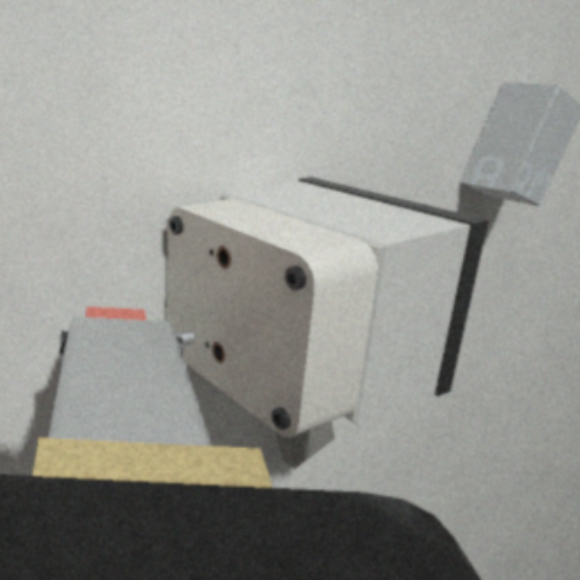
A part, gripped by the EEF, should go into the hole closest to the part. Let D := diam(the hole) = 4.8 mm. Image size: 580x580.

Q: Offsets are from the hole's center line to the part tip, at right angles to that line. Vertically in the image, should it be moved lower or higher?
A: Lower

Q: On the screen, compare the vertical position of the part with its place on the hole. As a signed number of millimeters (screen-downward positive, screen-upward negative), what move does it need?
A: +6.3 mm

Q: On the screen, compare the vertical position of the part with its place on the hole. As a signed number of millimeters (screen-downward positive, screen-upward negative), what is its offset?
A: -6.3 mm
